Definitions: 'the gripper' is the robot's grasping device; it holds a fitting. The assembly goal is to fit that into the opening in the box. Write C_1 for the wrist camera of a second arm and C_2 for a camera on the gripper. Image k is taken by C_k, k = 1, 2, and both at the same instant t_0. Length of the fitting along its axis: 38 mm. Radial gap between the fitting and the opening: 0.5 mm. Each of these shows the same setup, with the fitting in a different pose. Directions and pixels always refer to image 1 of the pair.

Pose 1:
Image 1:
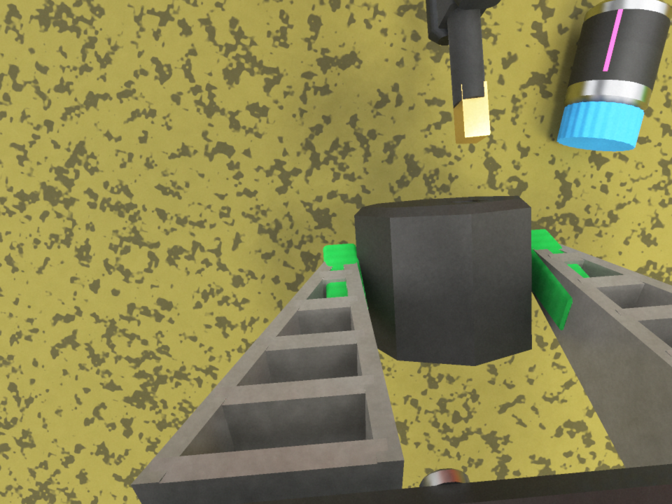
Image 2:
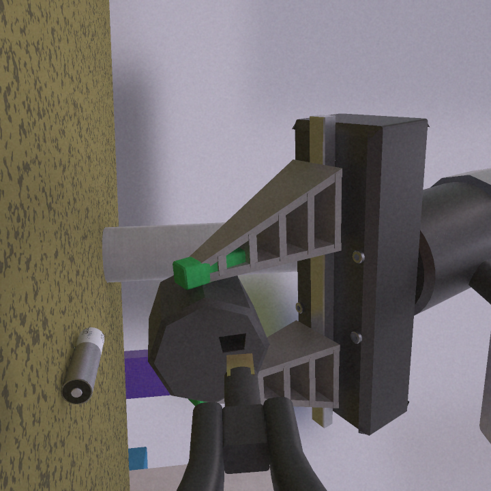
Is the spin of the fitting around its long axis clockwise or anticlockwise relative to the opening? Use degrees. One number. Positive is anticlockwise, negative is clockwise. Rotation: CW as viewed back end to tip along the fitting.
0.0
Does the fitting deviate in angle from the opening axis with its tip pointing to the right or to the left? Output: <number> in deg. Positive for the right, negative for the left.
2.4

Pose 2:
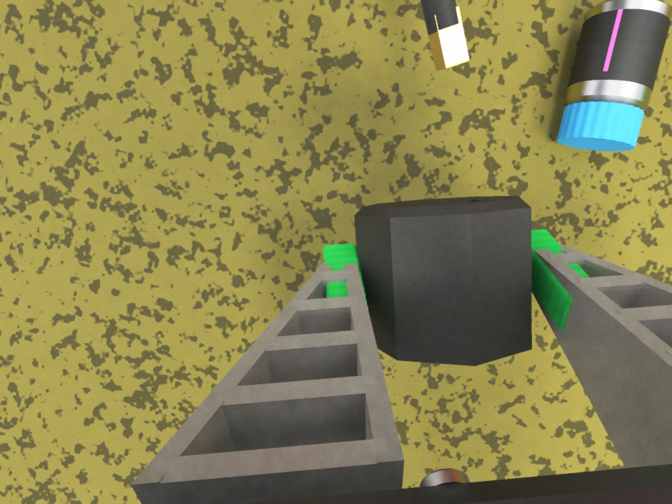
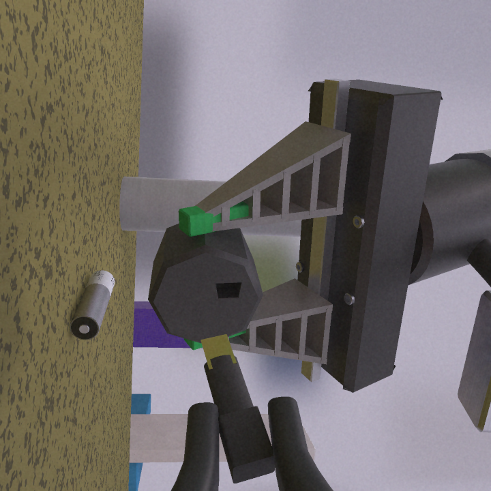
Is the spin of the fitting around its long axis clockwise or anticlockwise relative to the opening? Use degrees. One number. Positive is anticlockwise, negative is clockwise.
3.7
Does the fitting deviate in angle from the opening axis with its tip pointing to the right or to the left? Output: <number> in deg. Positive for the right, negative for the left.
10.2
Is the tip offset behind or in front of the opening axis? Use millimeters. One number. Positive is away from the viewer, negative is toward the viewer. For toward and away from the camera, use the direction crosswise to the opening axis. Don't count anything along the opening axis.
5.8

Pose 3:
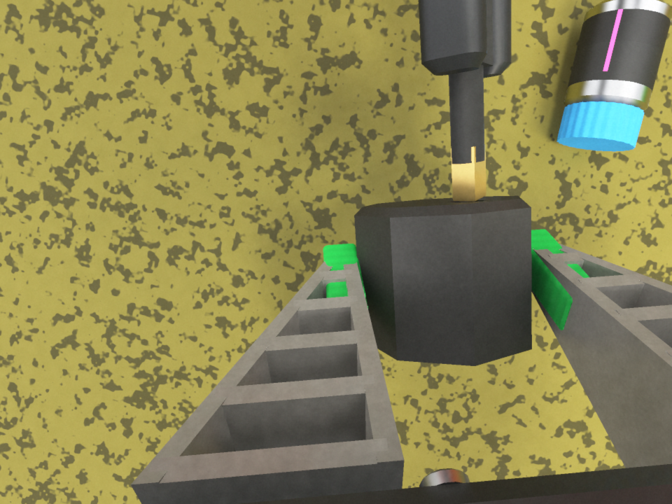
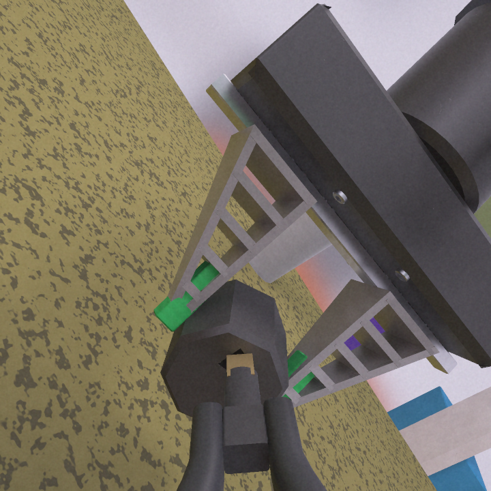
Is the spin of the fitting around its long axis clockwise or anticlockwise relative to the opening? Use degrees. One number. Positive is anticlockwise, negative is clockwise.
-37.0
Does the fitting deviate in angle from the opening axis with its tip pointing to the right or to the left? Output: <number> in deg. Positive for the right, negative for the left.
0.1
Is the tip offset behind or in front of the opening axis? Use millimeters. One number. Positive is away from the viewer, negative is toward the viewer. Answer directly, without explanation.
-1.7
